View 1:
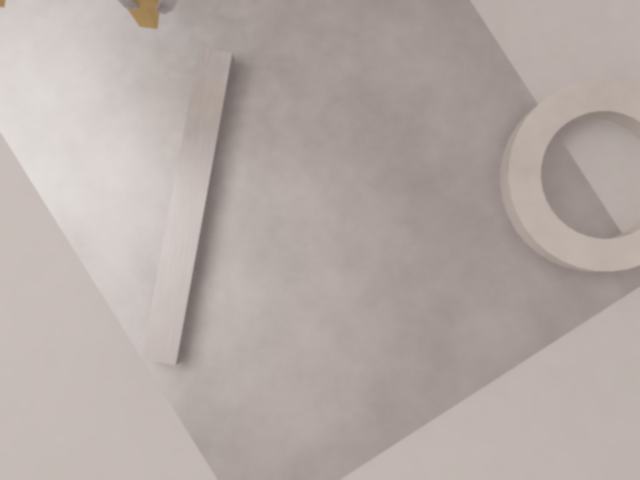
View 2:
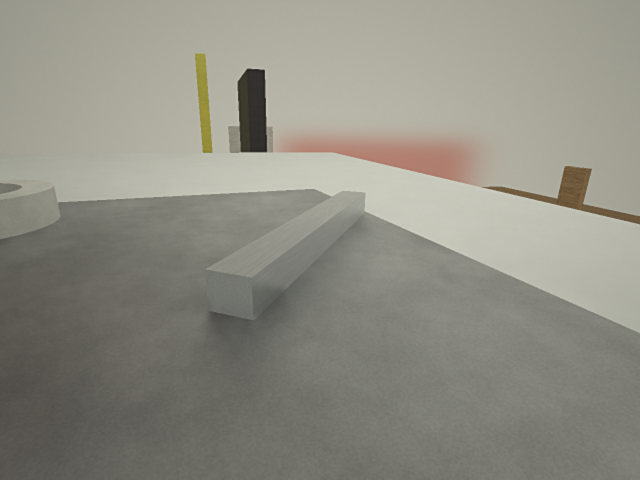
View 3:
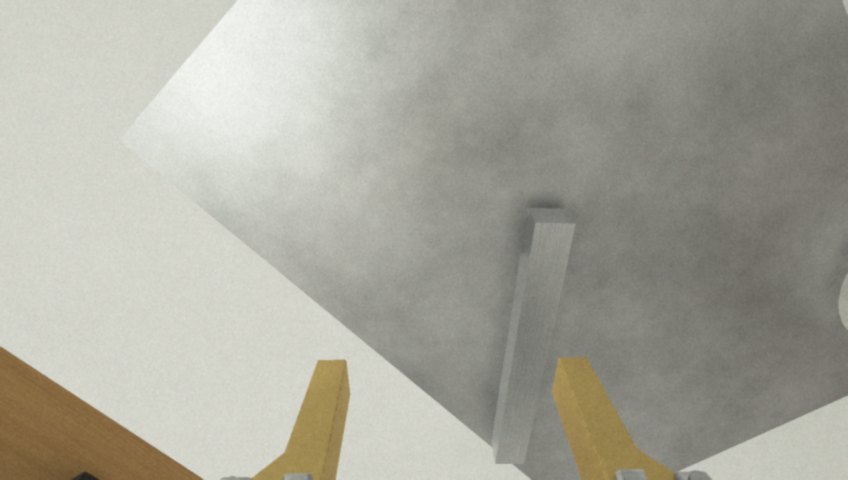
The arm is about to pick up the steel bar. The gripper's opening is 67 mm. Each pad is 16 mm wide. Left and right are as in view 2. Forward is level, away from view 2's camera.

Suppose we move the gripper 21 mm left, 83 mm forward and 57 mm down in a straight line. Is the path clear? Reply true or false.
true
